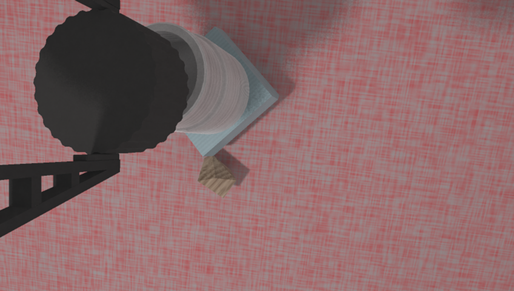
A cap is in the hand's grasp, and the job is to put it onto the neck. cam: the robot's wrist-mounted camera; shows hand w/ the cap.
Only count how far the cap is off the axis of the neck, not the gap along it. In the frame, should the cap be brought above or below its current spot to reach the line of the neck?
Above

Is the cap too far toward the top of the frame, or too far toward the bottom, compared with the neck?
Too far toward the bottom

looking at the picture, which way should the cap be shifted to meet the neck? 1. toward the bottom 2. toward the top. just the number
2
